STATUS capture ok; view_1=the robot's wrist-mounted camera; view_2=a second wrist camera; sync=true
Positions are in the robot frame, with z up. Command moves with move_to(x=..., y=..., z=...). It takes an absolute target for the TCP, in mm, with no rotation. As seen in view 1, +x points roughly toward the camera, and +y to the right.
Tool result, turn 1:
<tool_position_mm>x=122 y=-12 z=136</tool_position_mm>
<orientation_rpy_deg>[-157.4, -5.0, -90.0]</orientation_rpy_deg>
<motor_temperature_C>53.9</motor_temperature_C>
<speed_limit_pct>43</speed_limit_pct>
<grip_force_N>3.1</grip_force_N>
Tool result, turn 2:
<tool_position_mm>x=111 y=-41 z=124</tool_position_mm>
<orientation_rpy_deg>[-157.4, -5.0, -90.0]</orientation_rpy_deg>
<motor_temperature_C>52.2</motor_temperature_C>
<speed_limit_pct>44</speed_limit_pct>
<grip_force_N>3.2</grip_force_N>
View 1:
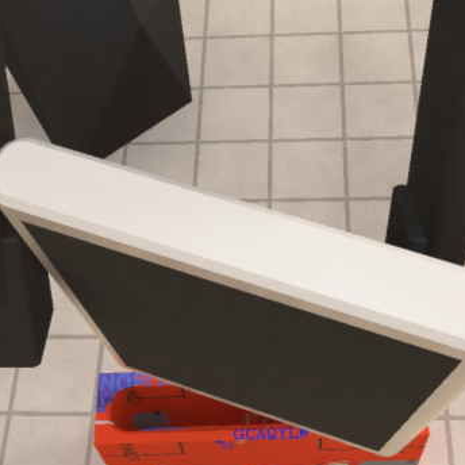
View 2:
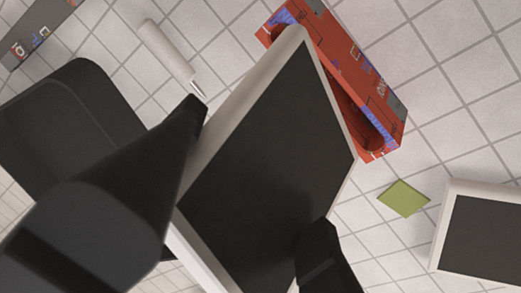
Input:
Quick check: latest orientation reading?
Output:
[-157.4, -5.0, -90.0]

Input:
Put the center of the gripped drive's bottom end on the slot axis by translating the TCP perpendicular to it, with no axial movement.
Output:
move_to(x=111, y=-41, z=124)
